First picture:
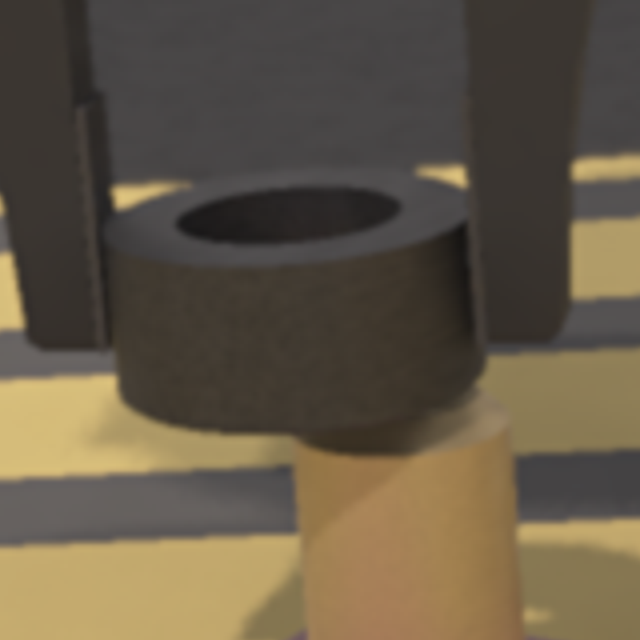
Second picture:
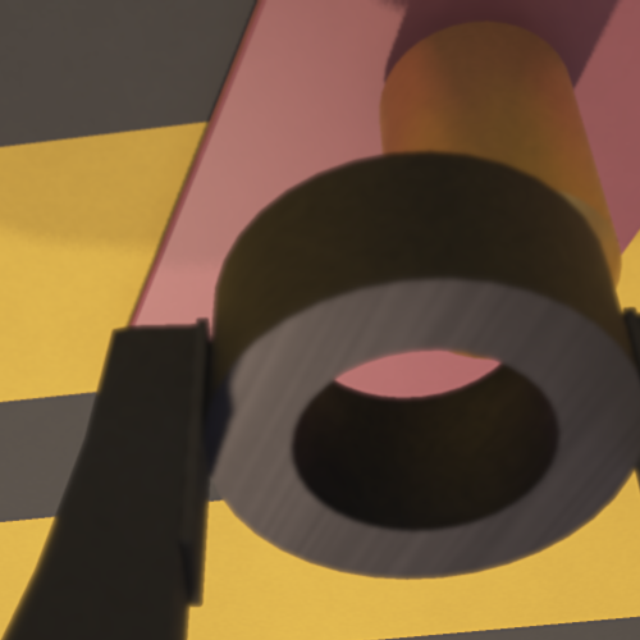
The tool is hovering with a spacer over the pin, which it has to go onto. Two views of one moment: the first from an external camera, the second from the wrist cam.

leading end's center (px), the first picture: [301, 378]
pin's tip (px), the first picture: [398, 395]
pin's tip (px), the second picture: [511, 297]
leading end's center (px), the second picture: [411, 313]
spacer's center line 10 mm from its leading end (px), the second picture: [422, 422]
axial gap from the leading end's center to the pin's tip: 1.4 mm
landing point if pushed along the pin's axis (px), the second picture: [409, 299]
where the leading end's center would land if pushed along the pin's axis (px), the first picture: [303, 397]

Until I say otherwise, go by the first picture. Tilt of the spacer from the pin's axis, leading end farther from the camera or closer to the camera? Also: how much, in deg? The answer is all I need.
0 degrees

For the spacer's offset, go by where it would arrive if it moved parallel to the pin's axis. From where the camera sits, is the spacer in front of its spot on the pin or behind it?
behind

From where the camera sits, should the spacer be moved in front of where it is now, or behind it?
in front

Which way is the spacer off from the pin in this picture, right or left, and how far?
Left, 6.7 mm

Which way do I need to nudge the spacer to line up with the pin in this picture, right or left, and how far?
Right, 6.7 mm
